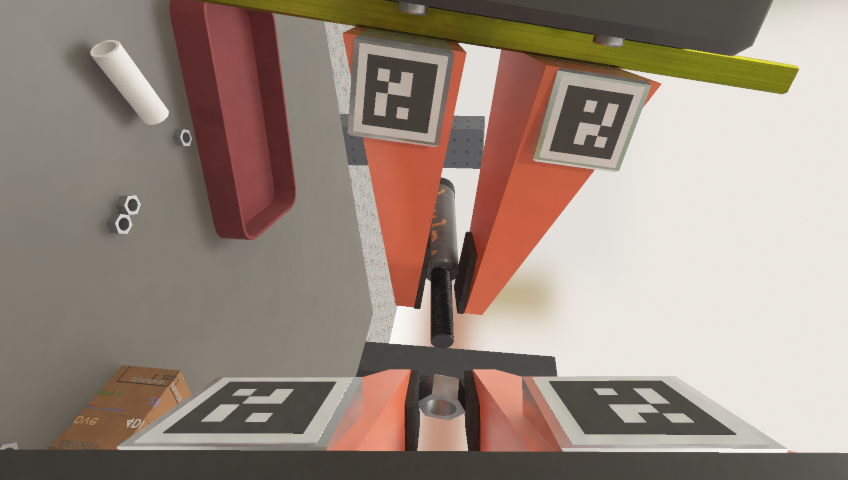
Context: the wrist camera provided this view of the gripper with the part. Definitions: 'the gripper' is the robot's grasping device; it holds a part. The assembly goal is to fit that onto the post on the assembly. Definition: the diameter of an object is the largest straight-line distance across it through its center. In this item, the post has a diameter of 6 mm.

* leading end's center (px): (443, 386)
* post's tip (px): (442, 342)
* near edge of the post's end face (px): (442, 334)
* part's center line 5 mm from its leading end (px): (440, 407)
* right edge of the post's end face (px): (454, 341)
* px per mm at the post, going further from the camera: 2.4
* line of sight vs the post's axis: 54°
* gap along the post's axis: 11.3 mm
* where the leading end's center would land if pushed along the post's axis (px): (442, 345)
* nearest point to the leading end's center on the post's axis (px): (442, 383)
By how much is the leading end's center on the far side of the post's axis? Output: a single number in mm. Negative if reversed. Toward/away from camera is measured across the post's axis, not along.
+1.2
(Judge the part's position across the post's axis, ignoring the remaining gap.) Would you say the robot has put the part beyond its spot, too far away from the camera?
Yes
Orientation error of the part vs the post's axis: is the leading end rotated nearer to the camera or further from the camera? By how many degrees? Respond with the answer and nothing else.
further, 1°
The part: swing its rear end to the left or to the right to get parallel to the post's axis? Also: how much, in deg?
right, 6°
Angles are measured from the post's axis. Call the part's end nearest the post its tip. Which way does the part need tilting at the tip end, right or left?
Left
